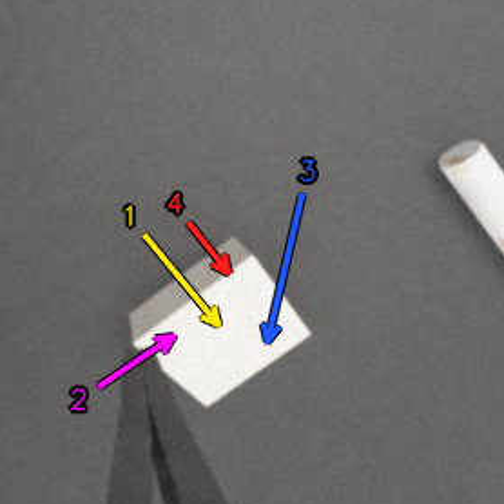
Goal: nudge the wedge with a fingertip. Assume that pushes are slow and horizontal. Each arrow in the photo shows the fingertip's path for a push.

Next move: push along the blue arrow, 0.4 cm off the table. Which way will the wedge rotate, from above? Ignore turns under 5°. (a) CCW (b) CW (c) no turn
b
